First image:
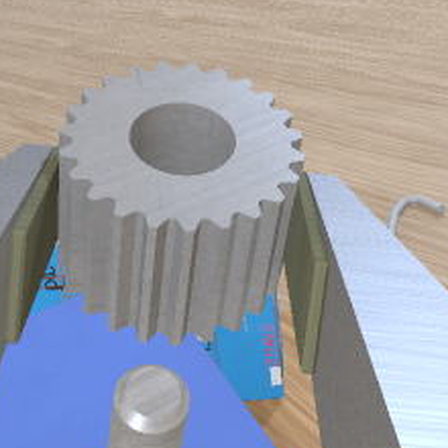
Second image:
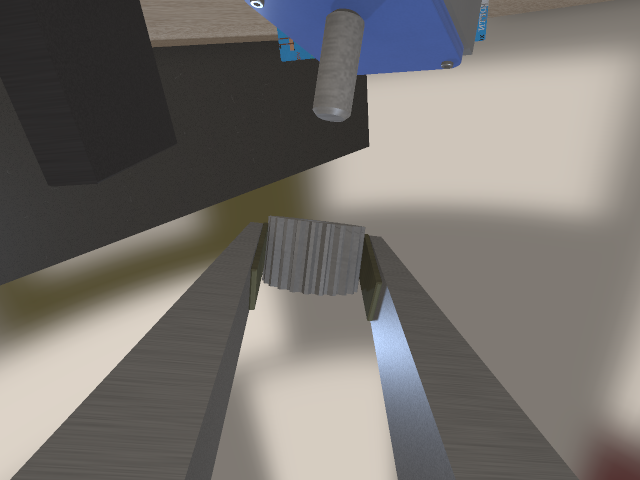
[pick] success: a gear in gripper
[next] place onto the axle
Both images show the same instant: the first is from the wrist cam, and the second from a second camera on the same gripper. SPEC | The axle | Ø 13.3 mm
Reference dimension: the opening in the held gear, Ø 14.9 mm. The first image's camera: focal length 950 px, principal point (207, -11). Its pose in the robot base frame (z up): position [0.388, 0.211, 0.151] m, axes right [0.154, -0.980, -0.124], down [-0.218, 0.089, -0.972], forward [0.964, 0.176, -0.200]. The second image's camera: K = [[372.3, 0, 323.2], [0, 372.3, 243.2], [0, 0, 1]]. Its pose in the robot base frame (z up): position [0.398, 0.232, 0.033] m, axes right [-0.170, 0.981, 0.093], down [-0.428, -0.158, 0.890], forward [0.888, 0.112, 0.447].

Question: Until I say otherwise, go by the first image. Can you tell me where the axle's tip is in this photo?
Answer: (153, 391)

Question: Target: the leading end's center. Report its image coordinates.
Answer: (170, 248)

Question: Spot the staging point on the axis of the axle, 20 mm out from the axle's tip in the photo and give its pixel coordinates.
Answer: (165, 317)

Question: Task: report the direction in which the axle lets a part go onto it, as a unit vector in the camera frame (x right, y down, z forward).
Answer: [-0.13, 0.83, 0.54]

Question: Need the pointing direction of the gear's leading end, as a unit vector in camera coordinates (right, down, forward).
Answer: [-0.09, 0.83, 0.55]

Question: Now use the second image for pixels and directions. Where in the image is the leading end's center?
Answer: (317, 221)

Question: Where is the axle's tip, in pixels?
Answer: (330, 117)

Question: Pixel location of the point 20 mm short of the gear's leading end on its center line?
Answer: (310, 276)

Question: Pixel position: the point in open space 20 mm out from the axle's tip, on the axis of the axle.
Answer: (322, 175)

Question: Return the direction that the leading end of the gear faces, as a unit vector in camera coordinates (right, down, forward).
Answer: [0.12, -0.99, -0.08]

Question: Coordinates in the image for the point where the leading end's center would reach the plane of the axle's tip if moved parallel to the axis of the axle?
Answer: (333, 118)

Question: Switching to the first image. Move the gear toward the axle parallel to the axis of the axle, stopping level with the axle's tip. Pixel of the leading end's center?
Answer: (148, 390)

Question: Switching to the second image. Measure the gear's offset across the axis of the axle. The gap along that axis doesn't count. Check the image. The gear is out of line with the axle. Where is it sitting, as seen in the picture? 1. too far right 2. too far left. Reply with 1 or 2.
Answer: 1

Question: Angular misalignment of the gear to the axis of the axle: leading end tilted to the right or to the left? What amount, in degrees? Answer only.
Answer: left, 2°
